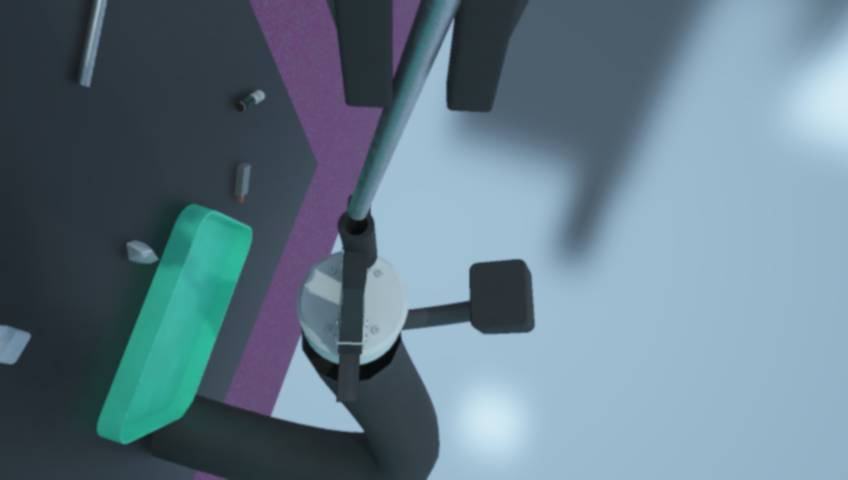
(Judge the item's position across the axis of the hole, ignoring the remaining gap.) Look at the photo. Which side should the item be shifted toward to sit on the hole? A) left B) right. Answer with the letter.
A
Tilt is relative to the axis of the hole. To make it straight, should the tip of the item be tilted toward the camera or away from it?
The tip should be tilted 3° toward the camera.
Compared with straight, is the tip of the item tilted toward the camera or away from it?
The tip is tilted 3° away from the camera.
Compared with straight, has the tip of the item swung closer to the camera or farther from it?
farther
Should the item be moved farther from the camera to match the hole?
Yes
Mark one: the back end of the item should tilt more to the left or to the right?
left
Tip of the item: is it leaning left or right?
Left.
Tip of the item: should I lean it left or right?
Right.
